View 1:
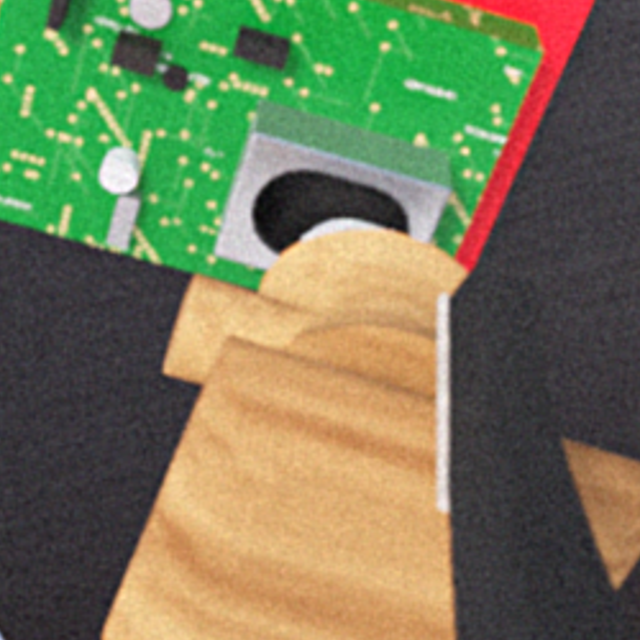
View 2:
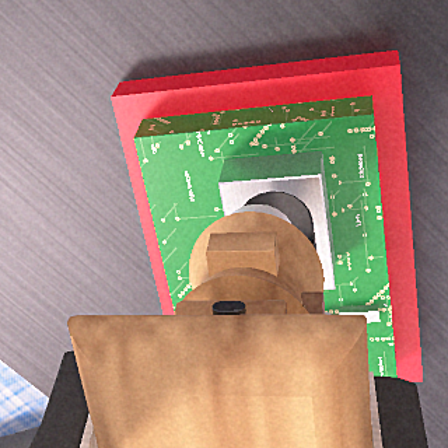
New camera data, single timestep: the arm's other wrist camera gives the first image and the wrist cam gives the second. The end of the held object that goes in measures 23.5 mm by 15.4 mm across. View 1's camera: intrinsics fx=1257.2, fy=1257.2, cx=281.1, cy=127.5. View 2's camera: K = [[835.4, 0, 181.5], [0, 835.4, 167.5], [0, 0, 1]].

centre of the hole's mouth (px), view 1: (330, 224)
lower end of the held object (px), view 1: (371, 271)
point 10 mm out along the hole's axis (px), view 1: (329, 260)
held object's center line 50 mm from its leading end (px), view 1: (376, 533)
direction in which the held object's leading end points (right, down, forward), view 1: [0.05, -0.46, 0.88]
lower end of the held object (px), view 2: (260, 249)
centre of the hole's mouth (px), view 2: (278, 238)
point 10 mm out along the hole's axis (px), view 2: (275, 263)
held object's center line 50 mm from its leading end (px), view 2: (233, 422)
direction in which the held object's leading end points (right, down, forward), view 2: [0.17, -0.47, 0.87]
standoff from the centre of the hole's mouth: 13 mm
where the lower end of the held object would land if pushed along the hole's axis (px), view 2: (265, 217)
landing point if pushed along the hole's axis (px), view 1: (371, 223)
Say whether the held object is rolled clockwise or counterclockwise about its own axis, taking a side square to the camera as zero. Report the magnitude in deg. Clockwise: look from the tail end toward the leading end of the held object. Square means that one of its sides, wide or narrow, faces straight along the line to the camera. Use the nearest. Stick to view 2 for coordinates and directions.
counterclockwise, 13 degrees
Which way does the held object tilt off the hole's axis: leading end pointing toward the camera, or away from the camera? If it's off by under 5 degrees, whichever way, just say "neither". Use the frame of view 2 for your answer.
neither
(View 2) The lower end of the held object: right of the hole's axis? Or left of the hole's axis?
left
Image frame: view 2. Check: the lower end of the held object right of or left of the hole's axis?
left
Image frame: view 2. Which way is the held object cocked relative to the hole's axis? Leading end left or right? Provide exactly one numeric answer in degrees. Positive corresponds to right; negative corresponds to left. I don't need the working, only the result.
0
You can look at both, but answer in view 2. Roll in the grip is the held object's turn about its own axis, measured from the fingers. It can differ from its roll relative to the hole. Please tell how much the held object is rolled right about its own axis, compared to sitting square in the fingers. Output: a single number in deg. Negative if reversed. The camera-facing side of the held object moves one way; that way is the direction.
-9
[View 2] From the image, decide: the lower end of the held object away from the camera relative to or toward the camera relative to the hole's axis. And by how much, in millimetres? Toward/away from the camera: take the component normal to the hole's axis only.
toward, 5 mm
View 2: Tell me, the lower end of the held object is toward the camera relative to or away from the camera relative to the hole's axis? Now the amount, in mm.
toward, 5 mm
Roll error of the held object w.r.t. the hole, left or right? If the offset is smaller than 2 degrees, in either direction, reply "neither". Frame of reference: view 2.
right
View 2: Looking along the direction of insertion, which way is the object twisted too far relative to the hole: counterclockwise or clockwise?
clockwise
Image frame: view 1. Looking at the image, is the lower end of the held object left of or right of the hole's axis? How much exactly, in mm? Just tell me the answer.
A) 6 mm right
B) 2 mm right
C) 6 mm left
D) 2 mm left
A
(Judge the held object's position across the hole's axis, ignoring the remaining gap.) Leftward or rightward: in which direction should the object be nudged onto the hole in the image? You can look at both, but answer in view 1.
Leftward
